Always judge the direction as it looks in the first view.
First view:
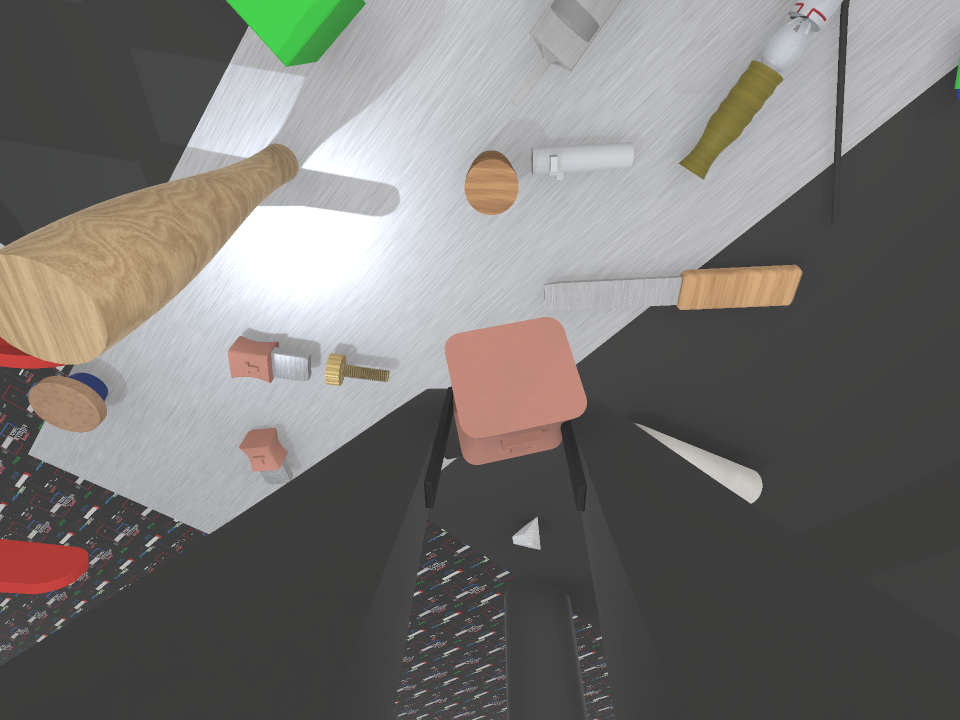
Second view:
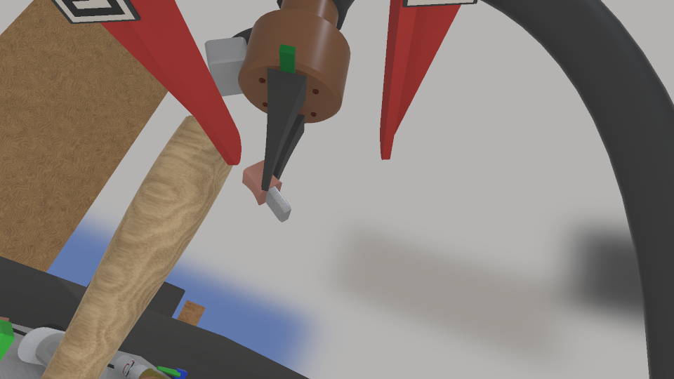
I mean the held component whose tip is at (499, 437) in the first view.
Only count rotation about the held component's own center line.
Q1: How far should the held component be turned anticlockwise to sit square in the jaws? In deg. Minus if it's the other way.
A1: -13.9
